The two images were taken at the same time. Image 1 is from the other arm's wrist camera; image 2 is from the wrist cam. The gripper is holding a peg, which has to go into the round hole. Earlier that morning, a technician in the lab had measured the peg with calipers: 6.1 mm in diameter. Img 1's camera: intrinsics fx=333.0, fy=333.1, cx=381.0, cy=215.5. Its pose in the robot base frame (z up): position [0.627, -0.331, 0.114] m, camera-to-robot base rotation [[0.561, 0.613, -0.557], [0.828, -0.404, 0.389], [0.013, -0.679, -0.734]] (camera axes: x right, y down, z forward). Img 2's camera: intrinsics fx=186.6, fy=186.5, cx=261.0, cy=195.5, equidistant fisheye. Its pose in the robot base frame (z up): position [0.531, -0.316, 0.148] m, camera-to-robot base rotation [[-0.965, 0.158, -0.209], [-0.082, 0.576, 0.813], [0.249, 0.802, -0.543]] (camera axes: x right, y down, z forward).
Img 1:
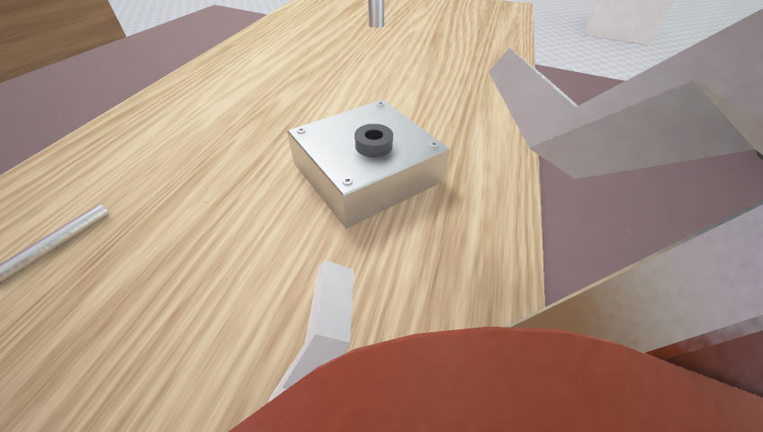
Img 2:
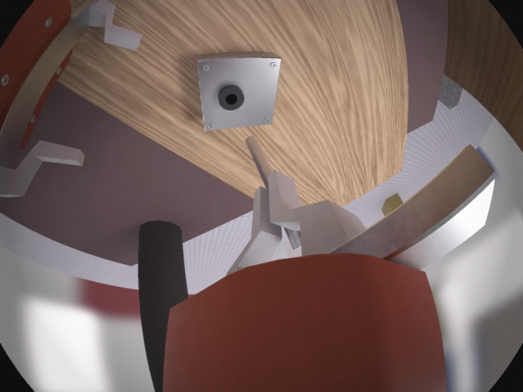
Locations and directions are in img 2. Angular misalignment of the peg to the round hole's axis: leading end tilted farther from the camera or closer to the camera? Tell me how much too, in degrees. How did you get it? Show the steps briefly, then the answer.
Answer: Leading end at (250, 140)
50 mm back along its center line: (290, 224)
If it were straight, that would be at (279, 224)
The difference has a component of 4.1 px farther from the camera
At about 0.99 px/mm, that's 4.1 / 0.99 = 4.1 mm
Its rear end leans asin(4.1 / 50) = 5° that way, so its leading end points closer to the camera
Answer: closer, 5°
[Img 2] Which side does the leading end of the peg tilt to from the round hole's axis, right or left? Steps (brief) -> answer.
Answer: Leading end at (250, 140)
50 mm back along its center line: (290, 224)
If it were straight, that would be at (279, 224)
The difference has a component of 10.9 px right
At about 2.6 px/mm, that's 10.9 / 2.6 = 4.2 mm
Its rear end leans asin(4.2 / 50) = 5° that way, so its leading end points left
Answer: left
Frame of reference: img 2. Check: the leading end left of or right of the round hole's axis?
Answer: right
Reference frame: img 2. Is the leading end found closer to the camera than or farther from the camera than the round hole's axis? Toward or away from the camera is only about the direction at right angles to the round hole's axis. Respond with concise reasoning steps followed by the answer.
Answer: Img 2: leading end at (250, 140), round hole at (231, 99)
Img 1: leading end at (376, 25), round hole at (373, 134)
Let g be the gap along the axis, d the offset away from img 2's camera, and s the offset to the right in img 2
s ≈ 3.1 mm
In img 2 it looks 23.9 mm out along the axis: 0.44 g + 0.9 d - 0.02 s = 23.9
In img 1 it looks 39.6 mm out along the axis: 0.83 g + 0.42 d + 0.36 s = 39.6
Solving: g = 43.7 mm, d = 5.3 mm
Answer: farther
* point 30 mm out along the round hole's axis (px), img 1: (373, 68)
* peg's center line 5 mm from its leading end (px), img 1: (376, 10)
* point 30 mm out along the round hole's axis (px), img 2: (238, 121)
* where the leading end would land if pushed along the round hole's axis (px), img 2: (238, 104)
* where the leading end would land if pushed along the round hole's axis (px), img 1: (376, 126)
